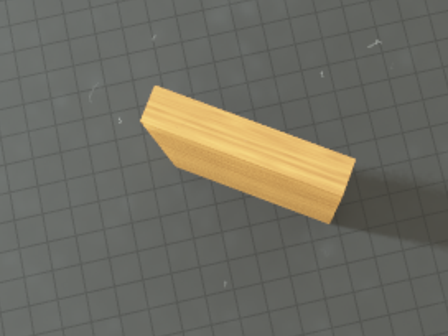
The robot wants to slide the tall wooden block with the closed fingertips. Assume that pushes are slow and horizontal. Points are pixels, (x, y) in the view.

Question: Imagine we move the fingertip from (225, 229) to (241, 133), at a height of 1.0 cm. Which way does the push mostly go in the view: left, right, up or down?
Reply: up

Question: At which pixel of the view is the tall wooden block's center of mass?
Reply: (253, 163)

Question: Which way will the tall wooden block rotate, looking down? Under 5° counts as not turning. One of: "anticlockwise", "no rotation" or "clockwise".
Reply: clockwise
